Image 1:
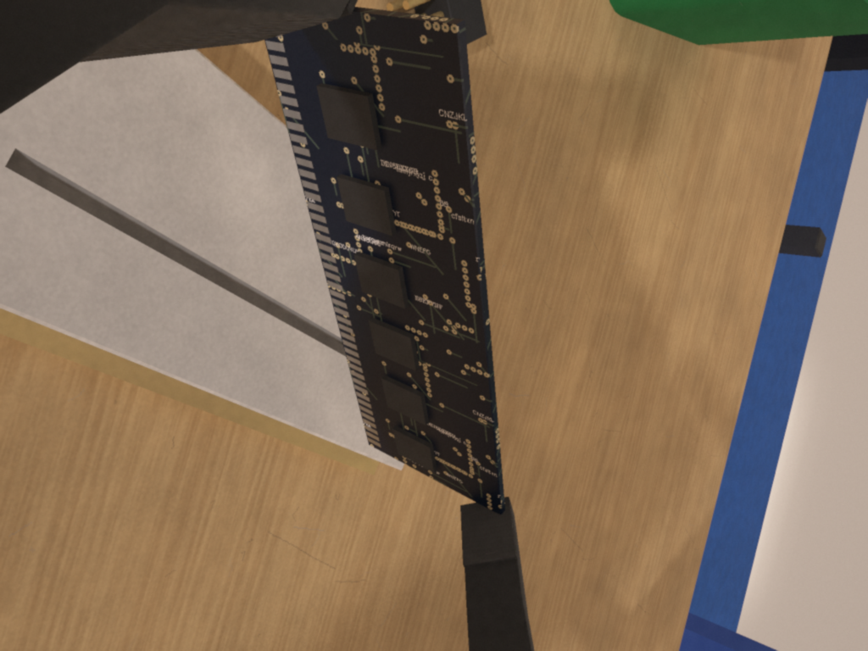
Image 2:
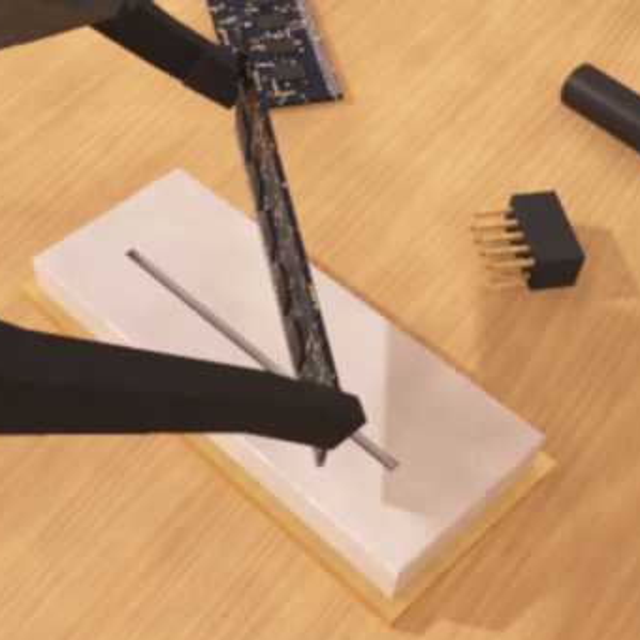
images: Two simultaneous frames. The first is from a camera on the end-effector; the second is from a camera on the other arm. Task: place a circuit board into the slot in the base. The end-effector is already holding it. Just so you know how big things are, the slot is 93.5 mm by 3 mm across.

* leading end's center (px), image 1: (326, 270)
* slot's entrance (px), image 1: (249, 293)
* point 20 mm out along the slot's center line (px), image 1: (319, 310)
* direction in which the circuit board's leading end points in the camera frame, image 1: [-0.79, -0.32, 0.52]
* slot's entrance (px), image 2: (251, 351)
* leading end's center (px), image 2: (275, 286)
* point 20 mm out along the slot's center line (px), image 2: (252, 295)
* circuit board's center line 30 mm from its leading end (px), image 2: (284, 206)
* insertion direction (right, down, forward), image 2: [0.00, 0.55, 0.84]
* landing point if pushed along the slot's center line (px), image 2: (274, 335)
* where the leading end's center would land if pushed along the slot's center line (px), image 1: (266, 258)
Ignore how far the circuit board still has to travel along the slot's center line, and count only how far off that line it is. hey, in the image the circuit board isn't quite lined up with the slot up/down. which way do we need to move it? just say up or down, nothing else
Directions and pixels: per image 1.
down
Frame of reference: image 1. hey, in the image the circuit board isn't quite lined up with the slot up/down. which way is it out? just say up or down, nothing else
up
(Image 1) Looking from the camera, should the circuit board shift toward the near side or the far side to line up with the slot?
Near side
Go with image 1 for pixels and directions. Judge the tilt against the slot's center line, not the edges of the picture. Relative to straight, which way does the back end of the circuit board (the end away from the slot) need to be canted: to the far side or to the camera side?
Camera side
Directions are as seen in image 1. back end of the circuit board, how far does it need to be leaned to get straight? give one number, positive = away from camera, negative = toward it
-7°
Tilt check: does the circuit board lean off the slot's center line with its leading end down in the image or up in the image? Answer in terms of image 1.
up
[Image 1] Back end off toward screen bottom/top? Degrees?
Toward screen bottom, 8°
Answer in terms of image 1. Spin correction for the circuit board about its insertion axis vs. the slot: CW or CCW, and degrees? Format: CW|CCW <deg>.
CCW 32
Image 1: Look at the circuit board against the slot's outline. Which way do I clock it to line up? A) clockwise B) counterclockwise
B
